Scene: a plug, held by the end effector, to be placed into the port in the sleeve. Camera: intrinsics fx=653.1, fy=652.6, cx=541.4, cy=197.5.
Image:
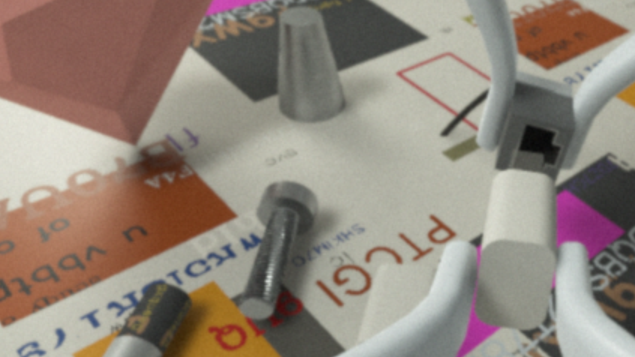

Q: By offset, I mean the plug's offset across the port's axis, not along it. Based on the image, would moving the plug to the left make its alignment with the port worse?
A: Yes

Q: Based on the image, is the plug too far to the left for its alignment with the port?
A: Yes

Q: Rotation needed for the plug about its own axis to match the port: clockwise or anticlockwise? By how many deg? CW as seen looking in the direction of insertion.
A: clockwise, 8.2°

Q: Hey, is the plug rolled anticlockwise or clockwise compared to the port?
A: anticlockwise

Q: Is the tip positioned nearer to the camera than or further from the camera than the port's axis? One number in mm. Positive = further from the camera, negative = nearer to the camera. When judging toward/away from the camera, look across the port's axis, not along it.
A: -0.5

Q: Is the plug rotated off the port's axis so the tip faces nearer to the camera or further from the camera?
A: further
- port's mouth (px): [533, 150]
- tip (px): [524, 176]
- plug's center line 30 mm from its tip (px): [517, 253]
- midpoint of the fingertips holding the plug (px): [516, 262]
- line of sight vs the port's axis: 31.0°

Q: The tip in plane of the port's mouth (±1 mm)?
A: no
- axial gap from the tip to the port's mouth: 11.8 mm
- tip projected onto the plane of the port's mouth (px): [525, 147]
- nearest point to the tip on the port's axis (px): [532, 178]
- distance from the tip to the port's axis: 1.9 mm
